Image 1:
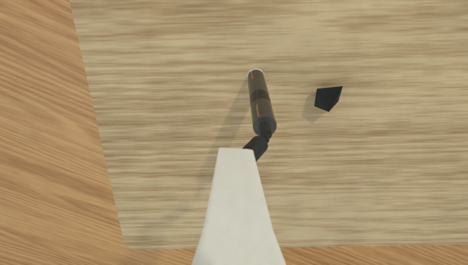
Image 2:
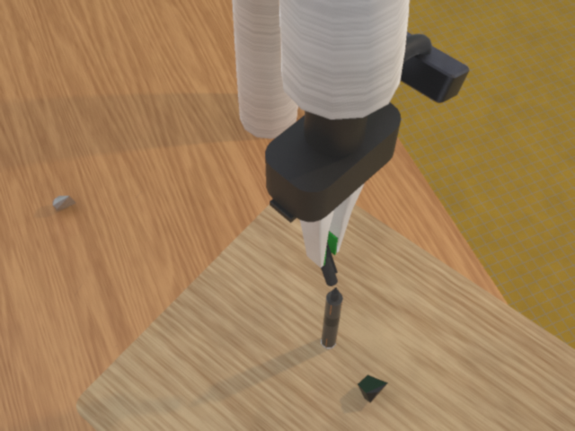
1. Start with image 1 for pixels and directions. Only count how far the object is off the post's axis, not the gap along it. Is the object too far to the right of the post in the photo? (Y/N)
N
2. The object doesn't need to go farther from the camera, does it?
Yes, it does.
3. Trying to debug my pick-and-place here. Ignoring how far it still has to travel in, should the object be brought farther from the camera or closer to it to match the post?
Farther
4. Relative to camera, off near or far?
Near
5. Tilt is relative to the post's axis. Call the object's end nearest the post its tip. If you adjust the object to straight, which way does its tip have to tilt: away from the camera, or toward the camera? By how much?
Toward the camera, 9 degrees
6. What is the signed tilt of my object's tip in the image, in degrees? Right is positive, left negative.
24°
